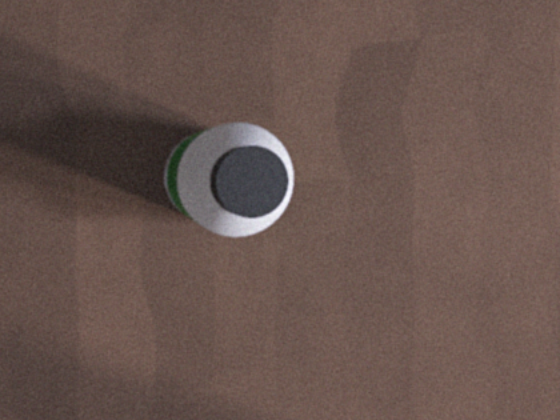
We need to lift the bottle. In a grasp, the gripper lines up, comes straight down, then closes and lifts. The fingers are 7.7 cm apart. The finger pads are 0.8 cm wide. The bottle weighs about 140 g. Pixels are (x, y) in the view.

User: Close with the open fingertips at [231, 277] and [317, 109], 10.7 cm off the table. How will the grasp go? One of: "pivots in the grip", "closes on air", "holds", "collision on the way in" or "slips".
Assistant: slips
